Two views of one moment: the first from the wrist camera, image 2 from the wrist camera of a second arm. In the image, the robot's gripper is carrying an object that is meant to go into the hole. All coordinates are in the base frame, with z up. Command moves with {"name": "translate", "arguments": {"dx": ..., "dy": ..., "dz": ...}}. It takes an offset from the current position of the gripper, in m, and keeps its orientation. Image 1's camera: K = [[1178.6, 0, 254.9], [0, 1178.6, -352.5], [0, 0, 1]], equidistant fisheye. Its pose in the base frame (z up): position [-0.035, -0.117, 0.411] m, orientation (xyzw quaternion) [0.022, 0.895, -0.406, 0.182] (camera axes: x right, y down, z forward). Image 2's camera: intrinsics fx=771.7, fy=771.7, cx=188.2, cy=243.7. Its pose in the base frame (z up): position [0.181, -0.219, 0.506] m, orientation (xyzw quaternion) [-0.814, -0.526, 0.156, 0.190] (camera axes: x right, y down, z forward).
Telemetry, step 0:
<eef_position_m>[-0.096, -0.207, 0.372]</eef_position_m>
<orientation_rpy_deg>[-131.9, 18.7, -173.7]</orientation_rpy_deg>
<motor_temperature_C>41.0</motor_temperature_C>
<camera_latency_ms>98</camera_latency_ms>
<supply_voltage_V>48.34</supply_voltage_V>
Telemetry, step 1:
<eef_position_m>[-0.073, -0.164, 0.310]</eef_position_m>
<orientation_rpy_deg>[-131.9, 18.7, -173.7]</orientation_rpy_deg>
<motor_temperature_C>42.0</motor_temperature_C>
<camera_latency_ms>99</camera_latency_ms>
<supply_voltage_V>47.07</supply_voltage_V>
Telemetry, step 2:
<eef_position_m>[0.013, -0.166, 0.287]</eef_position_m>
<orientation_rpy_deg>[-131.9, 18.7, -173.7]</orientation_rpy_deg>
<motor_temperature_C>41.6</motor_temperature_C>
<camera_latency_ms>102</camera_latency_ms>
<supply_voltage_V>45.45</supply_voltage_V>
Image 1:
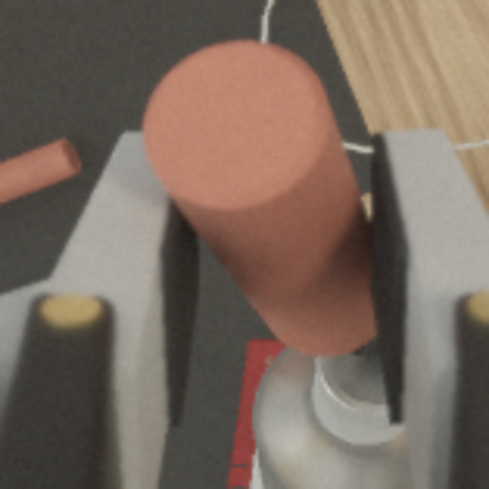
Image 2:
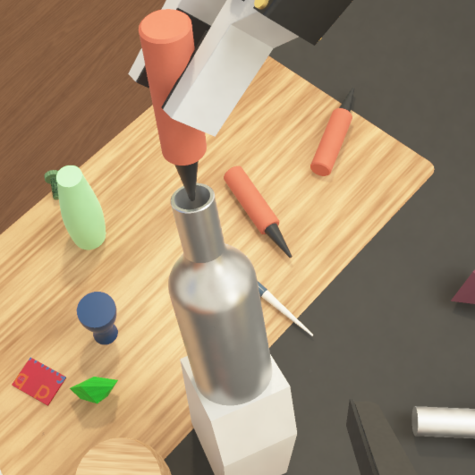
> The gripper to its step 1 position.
{"name": "translate", "arguments": {"dx": -0.086, "dy": 0.002, "dz": 0.023}}
